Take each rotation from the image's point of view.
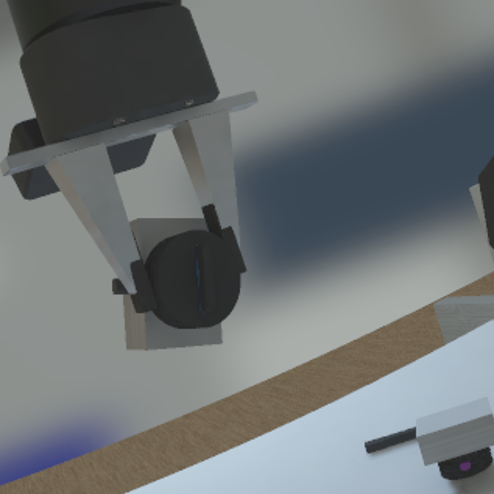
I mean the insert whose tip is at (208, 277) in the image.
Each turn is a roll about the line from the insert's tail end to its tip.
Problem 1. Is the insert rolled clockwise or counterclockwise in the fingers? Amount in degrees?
clockwise, 17°
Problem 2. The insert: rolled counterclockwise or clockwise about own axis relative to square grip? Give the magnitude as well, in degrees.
clockwise, 17°
